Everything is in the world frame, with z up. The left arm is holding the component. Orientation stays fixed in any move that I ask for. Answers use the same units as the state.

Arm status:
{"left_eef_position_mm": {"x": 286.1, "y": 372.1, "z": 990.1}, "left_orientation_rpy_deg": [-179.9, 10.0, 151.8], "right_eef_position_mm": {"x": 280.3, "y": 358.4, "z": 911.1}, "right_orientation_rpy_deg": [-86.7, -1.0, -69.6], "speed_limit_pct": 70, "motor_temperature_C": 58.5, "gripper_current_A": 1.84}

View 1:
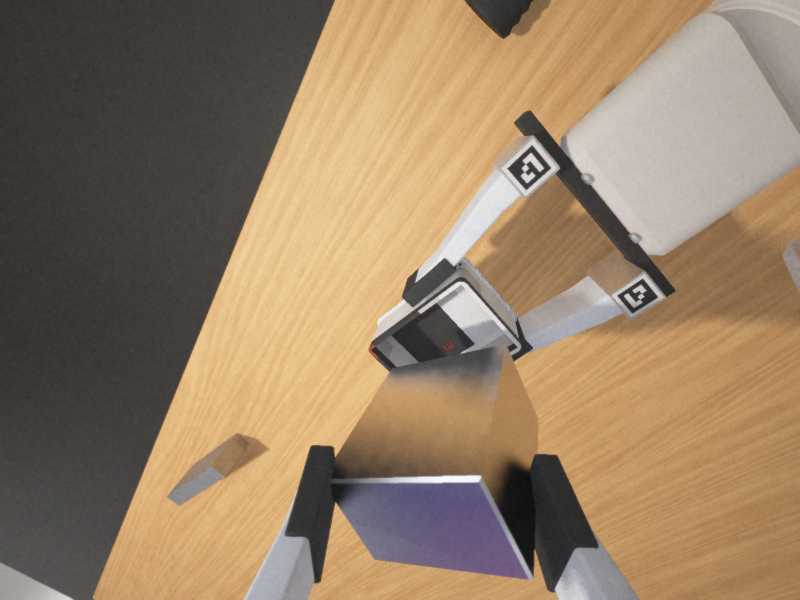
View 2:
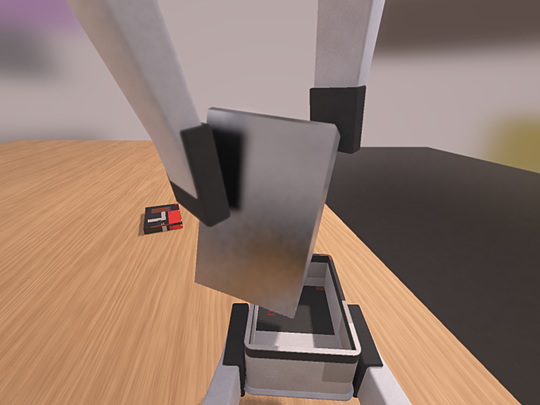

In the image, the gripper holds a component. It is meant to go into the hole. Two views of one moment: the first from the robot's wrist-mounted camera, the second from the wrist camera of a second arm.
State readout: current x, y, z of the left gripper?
{"x": 286.1, "y": 372.1, "z": 990.1}

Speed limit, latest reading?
70%
